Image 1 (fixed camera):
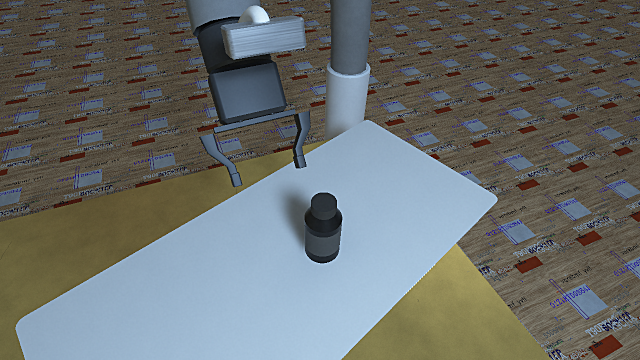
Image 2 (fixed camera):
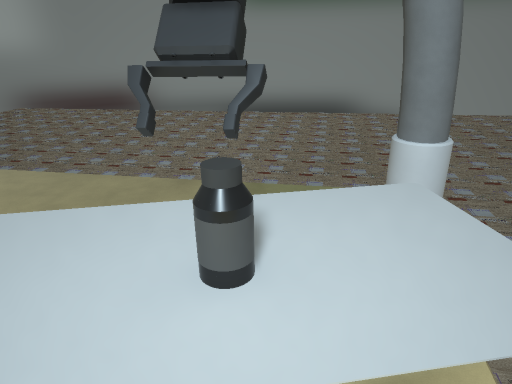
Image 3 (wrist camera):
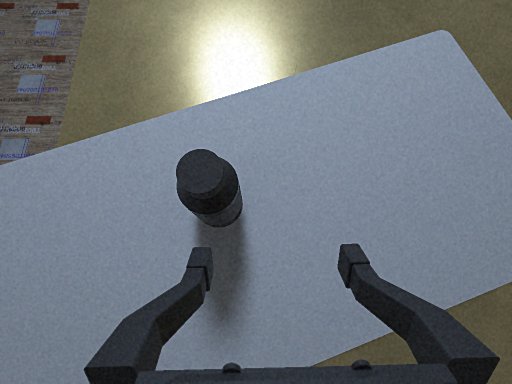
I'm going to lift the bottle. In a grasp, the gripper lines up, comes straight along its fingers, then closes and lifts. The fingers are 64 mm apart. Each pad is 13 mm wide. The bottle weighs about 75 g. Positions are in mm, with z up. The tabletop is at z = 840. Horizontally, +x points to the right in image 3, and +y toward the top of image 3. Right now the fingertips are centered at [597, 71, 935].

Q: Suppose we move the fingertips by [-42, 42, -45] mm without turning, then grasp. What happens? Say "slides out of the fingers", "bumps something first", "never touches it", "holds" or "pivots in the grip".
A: holds

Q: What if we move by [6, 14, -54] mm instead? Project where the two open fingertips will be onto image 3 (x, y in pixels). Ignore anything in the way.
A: [234, 241] and [323, 239]

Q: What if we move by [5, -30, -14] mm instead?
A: [223, 318] and [344, 315]
